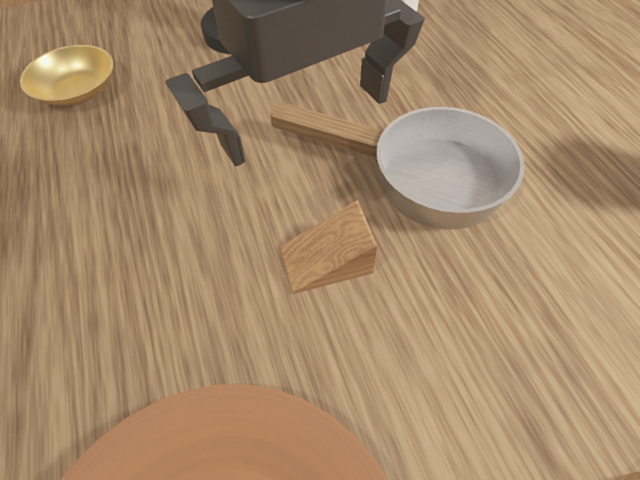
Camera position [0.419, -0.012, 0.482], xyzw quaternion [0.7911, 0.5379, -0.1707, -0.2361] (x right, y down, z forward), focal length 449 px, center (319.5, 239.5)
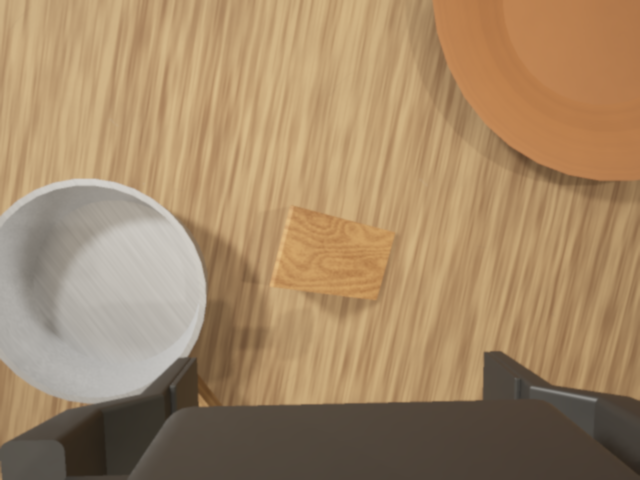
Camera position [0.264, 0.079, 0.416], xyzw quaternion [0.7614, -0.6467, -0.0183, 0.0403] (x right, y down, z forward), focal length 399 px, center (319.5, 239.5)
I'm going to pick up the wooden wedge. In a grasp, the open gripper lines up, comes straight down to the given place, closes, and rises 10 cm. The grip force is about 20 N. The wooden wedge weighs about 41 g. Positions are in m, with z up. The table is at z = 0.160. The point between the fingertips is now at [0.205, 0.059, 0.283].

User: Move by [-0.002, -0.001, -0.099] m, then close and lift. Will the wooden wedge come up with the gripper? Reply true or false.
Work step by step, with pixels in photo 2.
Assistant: Open fingertips: [246, 315] and [411, 312]
Their height above the table: 0.024 m
Way in: clear.
Between the pads: nothing. They close 0.001 m to the side of it.
Answer: false

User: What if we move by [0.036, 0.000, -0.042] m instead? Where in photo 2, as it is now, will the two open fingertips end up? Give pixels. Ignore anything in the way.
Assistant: [236, 266] and [457, 263]

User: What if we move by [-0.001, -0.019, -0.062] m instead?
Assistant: [271, 340] and [465, 336]

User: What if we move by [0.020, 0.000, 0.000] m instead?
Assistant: [206, 333] and [493, 327]

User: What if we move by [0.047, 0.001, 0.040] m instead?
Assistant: [174, 274] and [588, 267]

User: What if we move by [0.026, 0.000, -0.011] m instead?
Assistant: [216, 308] and [483, 303]

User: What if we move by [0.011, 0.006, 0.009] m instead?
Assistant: [177, 366] and [485, 359]

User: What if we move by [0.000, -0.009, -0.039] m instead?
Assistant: [243, 351] and [464, 347]
